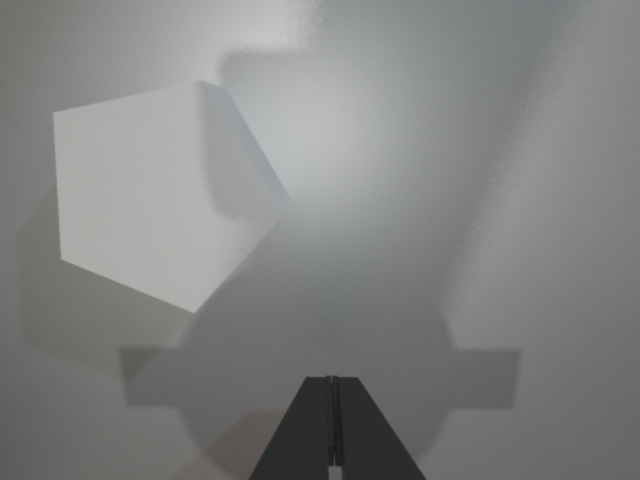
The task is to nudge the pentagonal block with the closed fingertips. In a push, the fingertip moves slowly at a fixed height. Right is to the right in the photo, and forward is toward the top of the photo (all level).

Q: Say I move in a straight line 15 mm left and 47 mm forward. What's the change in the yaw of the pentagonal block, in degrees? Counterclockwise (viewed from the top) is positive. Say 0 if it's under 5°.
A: 23
